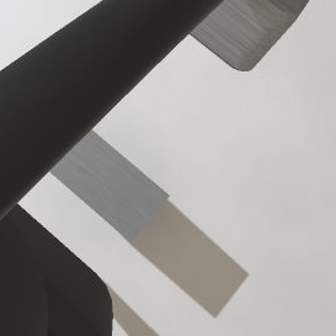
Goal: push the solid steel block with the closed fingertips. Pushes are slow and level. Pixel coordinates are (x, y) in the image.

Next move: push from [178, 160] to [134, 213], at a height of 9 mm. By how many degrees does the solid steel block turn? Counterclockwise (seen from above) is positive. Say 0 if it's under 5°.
-33
